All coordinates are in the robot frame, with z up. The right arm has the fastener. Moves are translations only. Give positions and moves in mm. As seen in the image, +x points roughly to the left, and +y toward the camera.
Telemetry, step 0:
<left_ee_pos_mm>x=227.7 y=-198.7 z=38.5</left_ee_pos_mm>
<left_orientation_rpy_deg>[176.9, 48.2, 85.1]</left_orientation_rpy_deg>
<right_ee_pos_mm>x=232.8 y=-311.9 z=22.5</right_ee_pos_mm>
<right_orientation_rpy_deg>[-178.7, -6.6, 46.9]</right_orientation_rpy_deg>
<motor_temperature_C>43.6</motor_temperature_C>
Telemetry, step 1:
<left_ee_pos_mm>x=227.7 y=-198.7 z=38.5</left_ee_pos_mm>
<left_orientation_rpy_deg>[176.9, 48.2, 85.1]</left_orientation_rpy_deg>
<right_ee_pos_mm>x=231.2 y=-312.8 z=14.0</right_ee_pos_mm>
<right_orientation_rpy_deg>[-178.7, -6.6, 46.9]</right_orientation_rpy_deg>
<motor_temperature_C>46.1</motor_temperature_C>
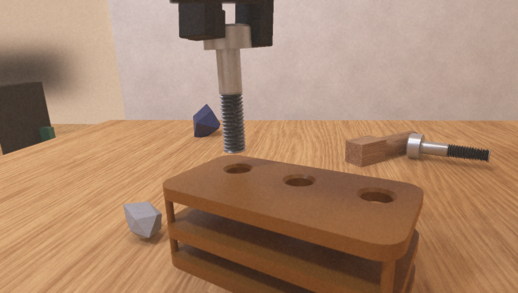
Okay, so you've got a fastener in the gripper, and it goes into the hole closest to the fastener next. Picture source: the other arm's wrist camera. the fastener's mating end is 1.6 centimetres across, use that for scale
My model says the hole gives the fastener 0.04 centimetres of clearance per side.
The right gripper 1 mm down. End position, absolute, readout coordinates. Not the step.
x=231.2 y=-312.8 z=13.0
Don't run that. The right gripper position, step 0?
x=232.8 y=-311.9 z=22.5
